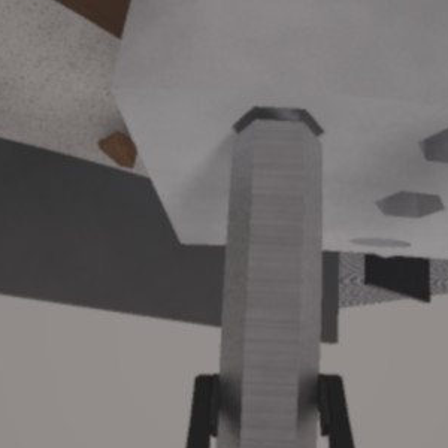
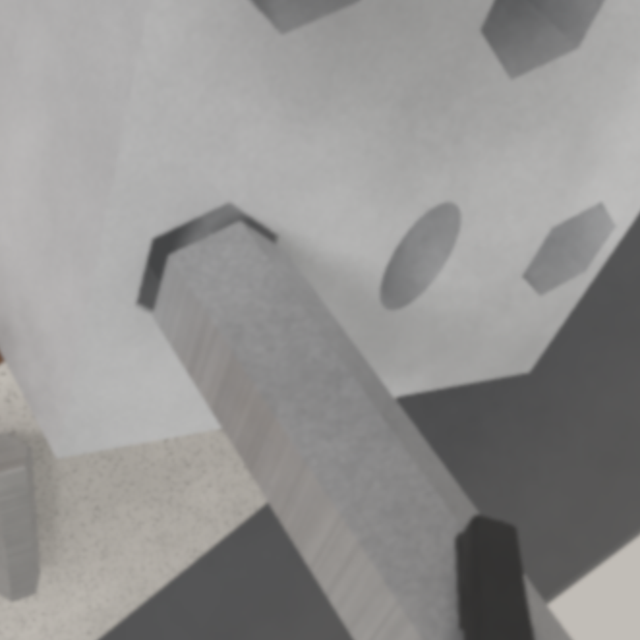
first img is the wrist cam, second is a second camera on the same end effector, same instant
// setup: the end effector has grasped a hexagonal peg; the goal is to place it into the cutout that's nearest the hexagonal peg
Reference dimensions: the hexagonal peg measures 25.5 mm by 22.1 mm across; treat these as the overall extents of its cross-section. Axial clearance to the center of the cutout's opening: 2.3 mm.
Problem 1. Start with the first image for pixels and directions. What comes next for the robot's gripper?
It's lined up and straight, so push it straight in.
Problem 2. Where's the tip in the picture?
(277, 137)
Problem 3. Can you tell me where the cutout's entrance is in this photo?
(277, 129)
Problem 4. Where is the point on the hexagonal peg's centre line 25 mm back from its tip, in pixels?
(275, 217)
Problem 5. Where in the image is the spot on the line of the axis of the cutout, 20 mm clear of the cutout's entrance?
(275, 192)
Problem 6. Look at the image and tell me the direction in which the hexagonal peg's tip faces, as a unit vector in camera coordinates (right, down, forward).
[0.04, -0.99, 0.14]
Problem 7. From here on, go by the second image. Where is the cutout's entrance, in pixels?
(208, 270)
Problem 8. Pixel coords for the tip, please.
(217, 278)
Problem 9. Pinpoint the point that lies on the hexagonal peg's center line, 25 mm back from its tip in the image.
(287, 382)
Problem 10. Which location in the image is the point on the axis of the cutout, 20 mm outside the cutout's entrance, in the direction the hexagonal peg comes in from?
(264, 351)
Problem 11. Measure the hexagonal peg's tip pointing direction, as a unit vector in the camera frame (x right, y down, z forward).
[-0.53, -0.76, 0.37]
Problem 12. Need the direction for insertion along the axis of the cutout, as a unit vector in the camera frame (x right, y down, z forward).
[-0.54, -0.76, 0.37]
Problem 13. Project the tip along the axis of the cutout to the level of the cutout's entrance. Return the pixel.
(211, 269)
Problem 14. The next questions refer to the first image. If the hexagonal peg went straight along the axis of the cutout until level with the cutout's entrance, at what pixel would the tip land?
(278, 130)
